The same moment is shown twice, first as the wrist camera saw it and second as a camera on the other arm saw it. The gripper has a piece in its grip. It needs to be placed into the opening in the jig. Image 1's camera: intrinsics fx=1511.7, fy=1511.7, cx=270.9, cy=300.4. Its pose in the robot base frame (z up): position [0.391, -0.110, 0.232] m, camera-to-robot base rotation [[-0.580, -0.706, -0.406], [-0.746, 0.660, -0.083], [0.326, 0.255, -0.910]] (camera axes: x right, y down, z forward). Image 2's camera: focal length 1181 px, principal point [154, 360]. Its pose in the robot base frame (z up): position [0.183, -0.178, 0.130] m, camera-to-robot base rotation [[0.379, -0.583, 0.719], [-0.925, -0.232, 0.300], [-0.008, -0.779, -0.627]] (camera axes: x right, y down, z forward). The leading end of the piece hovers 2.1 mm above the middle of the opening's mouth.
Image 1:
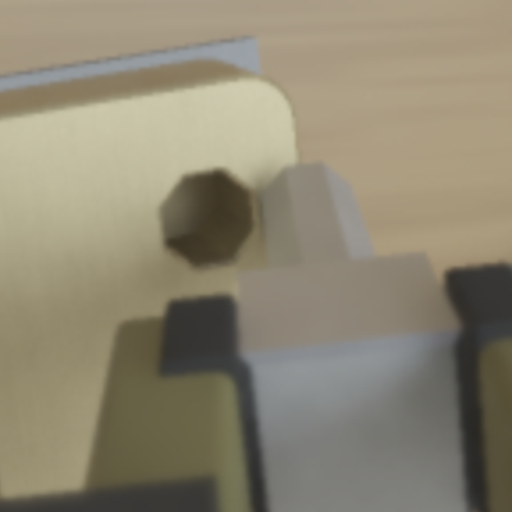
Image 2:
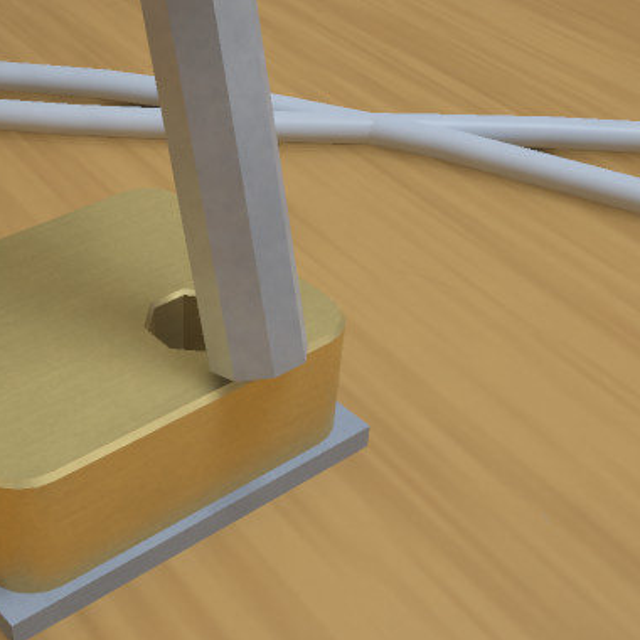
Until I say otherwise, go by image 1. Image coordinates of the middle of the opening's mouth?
[209, 219]

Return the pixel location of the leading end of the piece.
[307, 207]

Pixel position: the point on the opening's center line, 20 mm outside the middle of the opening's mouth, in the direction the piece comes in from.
[252, 250]

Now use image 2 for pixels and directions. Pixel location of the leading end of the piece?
[259, 358]

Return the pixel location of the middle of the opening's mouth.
[196, 319]

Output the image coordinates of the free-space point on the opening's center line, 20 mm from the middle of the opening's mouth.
[198, 202]

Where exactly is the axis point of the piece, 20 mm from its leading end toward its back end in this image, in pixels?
[236, 223]

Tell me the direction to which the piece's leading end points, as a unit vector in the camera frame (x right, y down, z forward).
[0.19, 0.89, 0.41]

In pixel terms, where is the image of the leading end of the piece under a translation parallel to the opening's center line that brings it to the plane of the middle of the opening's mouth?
[258, 369]

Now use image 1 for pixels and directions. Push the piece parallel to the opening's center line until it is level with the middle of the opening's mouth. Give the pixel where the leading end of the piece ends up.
[302, 204]

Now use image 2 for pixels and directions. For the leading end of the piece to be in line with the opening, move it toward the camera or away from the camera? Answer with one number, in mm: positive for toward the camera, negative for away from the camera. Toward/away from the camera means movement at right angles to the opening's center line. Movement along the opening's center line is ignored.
-11.3

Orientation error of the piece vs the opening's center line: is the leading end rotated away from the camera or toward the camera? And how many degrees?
13° toward

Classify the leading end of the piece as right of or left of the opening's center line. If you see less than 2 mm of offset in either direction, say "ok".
Right

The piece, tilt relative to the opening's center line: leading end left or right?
Right

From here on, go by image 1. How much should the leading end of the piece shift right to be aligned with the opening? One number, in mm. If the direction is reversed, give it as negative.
-14.5

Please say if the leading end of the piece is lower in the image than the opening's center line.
No
